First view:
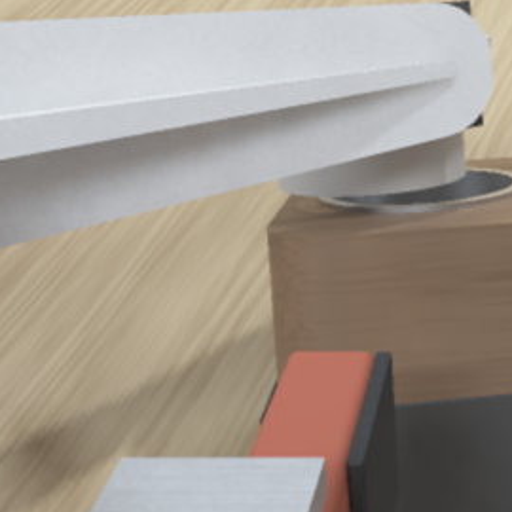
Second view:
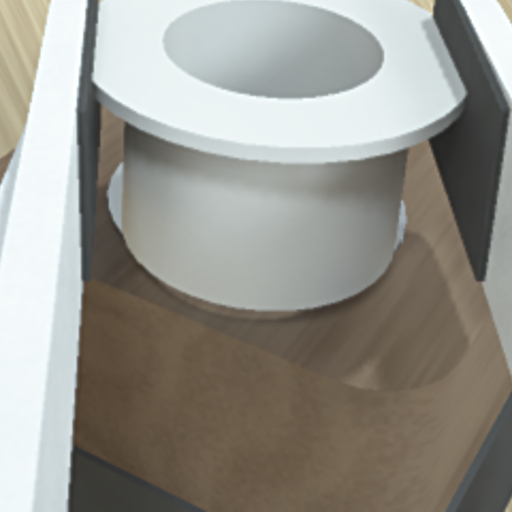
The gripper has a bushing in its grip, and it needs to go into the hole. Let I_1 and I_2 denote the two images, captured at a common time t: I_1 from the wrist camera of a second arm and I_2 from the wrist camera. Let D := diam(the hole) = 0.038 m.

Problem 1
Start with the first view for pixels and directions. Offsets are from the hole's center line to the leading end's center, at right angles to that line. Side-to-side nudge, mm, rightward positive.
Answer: 9.8 mm
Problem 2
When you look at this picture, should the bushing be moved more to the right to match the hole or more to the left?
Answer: right
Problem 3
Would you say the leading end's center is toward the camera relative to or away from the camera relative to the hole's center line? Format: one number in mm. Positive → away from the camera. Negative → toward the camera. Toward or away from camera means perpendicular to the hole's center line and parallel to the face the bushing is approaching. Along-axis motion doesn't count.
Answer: -4.6
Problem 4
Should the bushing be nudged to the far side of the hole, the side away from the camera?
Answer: Yes
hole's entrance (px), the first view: [423, 185]
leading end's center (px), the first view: [373, 178]
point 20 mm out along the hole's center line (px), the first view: [417, 88]
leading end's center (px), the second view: [257, 224]
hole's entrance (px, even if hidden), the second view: [256, 198]
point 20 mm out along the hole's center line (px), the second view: [267, 75]
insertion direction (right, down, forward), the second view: [-0.04, 0.90, 0.42]
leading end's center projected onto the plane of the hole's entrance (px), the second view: [255, 243]
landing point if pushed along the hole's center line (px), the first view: [374, 193]
